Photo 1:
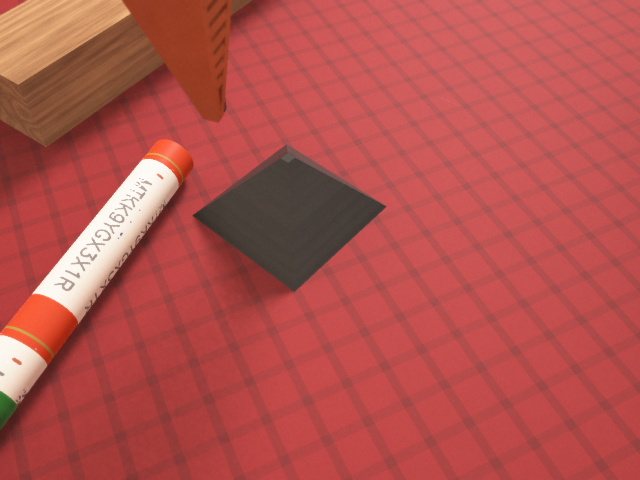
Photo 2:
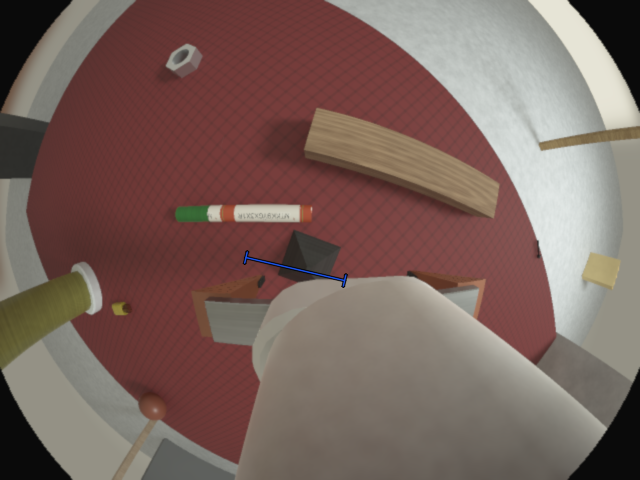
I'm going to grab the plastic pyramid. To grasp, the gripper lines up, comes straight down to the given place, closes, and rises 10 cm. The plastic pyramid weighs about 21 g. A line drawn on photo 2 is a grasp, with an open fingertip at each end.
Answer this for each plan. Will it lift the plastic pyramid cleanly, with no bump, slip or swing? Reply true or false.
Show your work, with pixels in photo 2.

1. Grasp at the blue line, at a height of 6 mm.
Open fingertips: [245, 257] and [344, 280]
Way in: clear.
The fingers overlap it by 14 mm from their tips.
They meet a corner or a slope.
That's too steep for friction to hold.
Answer: false
